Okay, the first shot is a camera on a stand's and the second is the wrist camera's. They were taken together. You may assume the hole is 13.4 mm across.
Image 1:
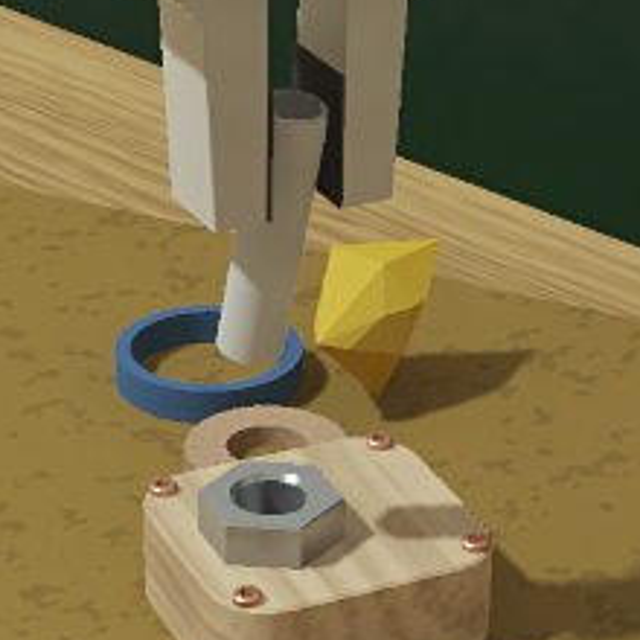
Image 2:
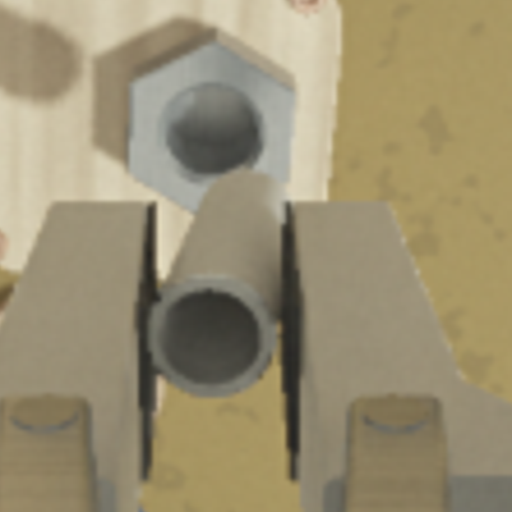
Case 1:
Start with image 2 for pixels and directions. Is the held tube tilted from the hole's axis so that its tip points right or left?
right
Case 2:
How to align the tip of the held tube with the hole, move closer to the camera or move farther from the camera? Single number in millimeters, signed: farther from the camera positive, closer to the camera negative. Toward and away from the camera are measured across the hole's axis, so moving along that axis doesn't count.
0.1
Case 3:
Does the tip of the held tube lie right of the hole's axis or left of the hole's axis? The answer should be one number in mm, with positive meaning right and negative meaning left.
4.6
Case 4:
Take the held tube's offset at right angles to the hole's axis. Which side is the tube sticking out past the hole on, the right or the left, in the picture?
right
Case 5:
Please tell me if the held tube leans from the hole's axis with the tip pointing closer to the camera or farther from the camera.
farther
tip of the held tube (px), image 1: (250, 346)
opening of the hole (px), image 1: (271, 493)
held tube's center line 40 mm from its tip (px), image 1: (285, 153)
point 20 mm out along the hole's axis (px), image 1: (272, 398)
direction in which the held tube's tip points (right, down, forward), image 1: [-0.19, 0.83, 0.52]
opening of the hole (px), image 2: (211, 135)
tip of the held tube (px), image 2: (247, 217)
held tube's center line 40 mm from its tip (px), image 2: (219, 308)
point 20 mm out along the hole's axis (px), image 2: (210, 185)
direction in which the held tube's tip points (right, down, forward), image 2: [0.09, -0.29, 0.95]
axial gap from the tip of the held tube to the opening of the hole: 31.7 mm
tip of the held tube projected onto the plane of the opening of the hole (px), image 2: (243, 133)
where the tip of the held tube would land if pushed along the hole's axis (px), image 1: (249, 499)
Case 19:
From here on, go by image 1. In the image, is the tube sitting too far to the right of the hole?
No
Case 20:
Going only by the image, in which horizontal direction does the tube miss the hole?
Leftward
